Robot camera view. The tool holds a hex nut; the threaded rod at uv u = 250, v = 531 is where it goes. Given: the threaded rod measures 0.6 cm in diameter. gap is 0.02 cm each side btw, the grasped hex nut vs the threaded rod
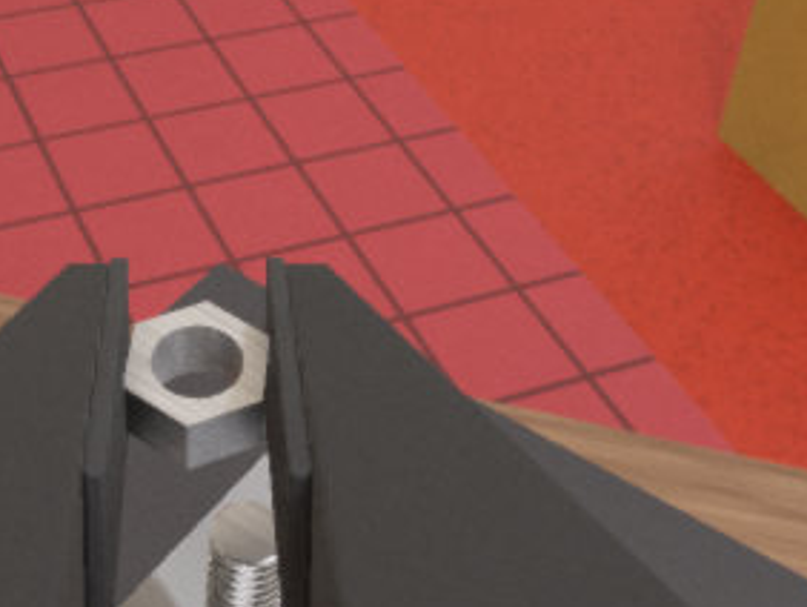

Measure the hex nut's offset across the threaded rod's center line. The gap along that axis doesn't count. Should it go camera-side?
Yes.

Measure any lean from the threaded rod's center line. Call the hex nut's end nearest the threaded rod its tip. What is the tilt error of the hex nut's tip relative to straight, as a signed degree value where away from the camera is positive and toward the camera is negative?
+5°

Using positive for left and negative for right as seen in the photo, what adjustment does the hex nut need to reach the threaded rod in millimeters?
-4.5 mm
